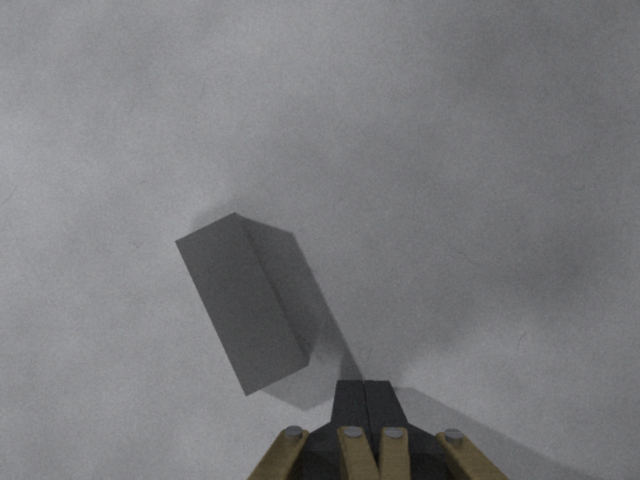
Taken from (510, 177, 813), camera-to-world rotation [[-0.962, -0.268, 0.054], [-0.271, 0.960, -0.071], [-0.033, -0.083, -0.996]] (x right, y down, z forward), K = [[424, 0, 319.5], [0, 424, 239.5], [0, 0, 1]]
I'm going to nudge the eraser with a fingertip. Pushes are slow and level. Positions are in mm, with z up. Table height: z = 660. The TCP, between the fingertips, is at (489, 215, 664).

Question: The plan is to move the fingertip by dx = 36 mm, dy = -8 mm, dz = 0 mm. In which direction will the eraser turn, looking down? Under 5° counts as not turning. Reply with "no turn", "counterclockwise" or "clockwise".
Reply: clockwise

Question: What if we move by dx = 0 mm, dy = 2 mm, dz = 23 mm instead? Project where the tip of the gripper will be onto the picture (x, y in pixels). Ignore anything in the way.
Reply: (366, 429)
